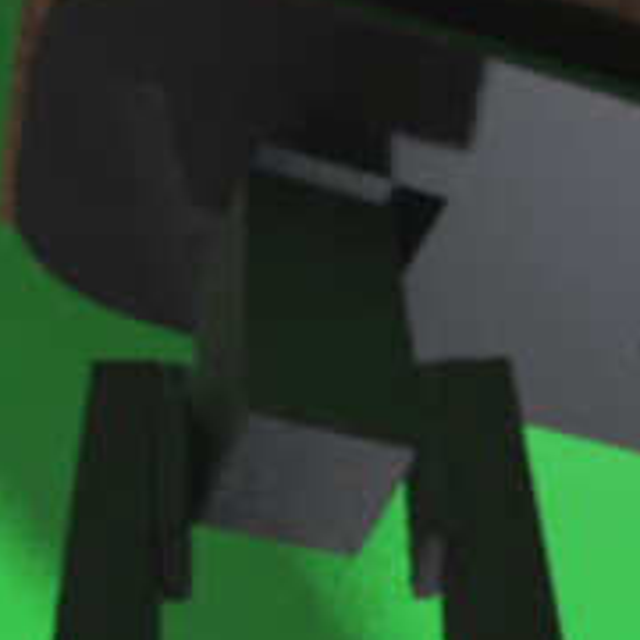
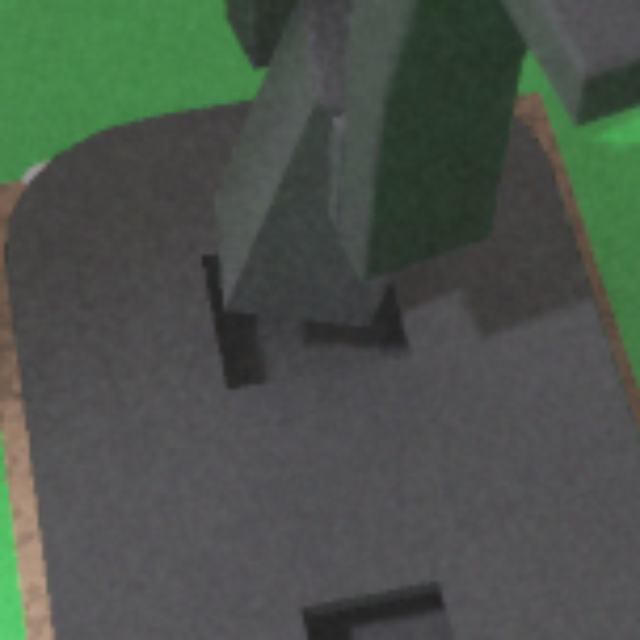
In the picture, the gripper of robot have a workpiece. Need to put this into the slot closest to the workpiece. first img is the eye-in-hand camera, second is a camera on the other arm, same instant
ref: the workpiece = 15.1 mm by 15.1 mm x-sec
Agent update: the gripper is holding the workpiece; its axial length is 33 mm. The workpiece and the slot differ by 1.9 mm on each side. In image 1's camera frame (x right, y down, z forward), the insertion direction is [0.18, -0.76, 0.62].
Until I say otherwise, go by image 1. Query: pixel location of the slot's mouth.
(330, 224)
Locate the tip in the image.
(292, 245)
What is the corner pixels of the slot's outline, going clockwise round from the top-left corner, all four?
(260, 143), (450, 198), (391, 296), (219, 248)
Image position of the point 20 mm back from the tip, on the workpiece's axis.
(299, 382)
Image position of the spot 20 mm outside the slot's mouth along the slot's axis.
(297, 399)
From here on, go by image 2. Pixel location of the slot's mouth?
(304, 305)
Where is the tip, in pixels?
(288, 265)
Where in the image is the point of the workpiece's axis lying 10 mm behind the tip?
(316, 204)
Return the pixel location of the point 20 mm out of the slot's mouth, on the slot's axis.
(287, 169)
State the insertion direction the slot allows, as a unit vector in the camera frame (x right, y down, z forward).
[0.02, 0.67, 0.74]
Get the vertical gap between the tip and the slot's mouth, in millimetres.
3.0
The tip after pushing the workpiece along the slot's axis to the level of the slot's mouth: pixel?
(290, 285)
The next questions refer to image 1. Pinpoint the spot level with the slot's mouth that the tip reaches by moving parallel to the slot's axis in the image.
(297, 221)
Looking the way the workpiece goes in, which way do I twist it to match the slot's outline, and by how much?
Counterclockwise, 4°
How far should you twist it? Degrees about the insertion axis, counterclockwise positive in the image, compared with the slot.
+4
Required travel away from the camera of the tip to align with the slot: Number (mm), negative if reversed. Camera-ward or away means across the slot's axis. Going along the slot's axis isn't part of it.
-0.5
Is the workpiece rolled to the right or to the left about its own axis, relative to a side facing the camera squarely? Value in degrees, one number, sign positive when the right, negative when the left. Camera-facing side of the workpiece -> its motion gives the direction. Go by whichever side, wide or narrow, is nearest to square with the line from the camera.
22
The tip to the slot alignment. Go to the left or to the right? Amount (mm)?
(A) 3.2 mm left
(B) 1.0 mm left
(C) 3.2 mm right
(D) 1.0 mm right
C
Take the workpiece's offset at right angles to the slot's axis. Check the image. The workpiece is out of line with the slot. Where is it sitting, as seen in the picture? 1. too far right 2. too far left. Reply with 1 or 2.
2
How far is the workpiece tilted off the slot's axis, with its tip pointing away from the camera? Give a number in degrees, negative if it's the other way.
20
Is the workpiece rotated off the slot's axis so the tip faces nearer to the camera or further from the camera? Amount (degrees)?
20° further
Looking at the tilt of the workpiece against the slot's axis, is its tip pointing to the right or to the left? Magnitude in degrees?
9° left
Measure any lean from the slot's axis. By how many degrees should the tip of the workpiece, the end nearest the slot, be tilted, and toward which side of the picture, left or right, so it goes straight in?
9° to the right
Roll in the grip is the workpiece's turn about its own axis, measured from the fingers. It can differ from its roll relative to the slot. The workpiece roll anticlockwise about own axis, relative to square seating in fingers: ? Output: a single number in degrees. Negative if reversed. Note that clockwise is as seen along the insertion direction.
-19
